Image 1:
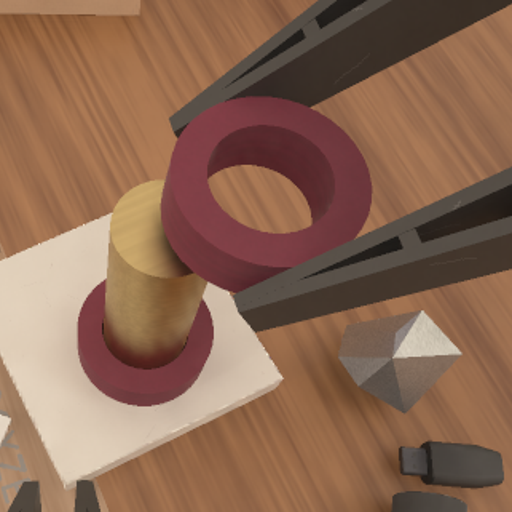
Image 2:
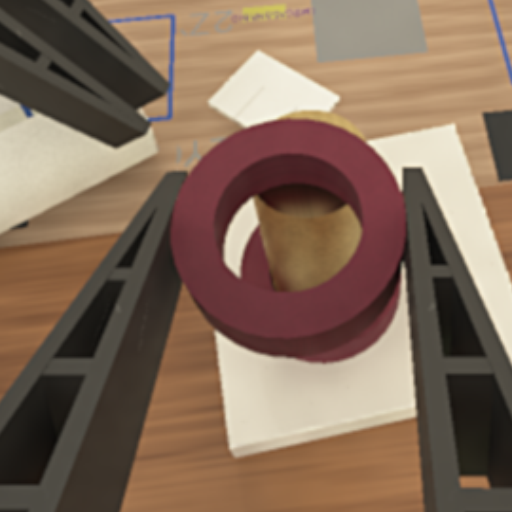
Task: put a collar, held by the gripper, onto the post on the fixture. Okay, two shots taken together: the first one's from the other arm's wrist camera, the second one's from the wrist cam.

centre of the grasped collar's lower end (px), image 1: (252,214)
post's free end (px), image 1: (167,227)
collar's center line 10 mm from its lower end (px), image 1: (269,182)
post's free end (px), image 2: (308,161)
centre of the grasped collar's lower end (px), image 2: (293,246)
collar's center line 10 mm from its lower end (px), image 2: (288,222)
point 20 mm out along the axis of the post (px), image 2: (301,99)
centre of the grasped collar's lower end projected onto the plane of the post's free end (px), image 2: (294,248)
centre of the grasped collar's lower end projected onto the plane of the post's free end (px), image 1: (251,217)
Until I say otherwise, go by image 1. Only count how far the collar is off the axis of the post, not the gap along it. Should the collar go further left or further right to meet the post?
left
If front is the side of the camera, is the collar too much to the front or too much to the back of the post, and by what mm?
Too much to the back, 7.8 mm.
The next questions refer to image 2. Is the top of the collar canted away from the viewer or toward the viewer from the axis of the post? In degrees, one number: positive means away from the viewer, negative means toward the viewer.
-3
